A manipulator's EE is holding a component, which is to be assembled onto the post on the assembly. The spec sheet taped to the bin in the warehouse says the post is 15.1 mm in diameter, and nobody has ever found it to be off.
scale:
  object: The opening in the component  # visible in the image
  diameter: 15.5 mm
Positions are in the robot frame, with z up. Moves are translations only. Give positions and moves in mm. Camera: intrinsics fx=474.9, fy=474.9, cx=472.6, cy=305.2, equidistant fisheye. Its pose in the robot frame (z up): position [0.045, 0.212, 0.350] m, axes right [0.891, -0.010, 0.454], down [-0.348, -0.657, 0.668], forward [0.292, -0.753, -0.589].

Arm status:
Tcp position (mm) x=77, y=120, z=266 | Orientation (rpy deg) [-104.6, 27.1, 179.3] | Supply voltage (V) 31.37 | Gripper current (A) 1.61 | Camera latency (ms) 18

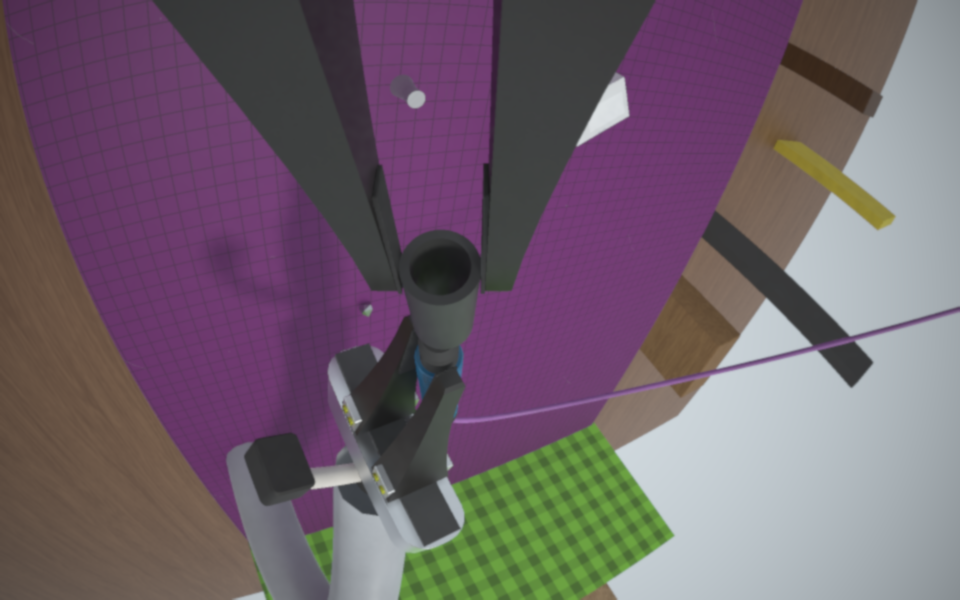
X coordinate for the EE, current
77 mm
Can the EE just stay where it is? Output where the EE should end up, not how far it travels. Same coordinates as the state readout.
x=77, y=120, z=266
